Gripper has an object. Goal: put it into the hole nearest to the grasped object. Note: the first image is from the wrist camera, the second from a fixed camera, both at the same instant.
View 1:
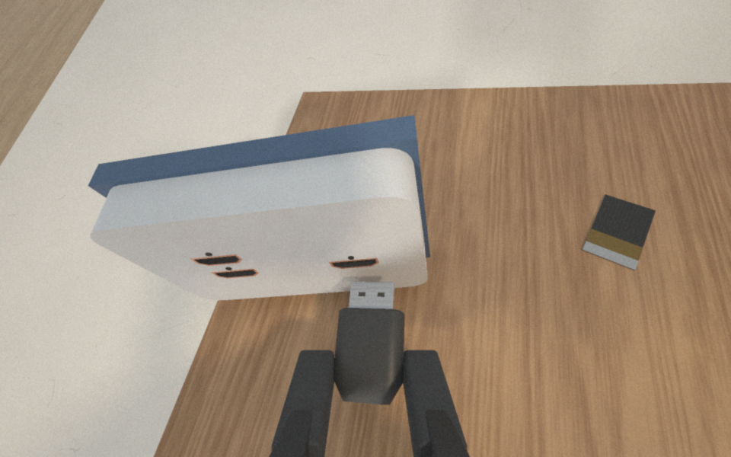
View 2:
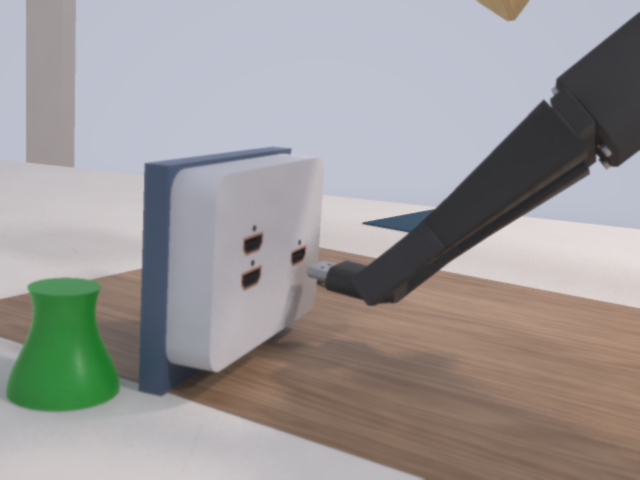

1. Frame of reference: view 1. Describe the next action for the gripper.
Tilt the object's back end 4° right and 6° toward the camera, pivoting on its leading end. Shift the object 6.1 mm left and 4.2 mm toward the camera. Then guide it straight in.
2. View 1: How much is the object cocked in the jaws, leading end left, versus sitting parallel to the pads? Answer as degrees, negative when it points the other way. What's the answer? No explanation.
-4
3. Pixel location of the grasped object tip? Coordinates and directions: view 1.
(373, 283)
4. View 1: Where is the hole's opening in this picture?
(354, 263)
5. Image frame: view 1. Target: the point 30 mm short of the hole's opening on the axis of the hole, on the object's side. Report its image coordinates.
(353, 362)
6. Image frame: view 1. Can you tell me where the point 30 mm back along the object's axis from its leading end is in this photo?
(367, 383)
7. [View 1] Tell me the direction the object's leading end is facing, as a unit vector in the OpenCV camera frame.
[0.07, -0.91, 0.41]
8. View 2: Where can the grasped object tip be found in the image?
(314, 269)
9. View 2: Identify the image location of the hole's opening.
(298, 255)
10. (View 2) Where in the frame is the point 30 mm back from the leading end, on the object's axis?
(388, 288)
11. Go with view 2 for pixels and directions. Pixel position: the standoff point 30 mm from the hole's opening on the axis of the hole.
(375, 266)
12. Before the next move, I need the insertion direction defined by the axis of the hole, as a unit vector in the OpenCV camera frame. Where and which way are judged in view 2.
[-0.94, -0.13, 0.32]
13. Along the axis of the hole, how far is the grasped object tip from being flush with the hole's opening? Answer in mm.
5.1 mm
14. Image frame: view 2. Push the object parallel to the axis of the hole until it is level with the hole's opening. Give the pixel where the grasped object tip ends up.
(302, 267)
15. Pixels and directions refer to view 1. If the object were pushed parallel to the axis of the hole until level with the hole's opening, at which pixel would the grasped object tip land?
(373, 268)
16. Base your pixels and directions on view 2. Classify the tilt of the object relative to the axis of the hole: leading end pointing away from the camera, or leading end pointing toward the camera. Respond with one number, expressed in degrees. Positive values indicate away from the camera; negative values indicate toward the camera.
4
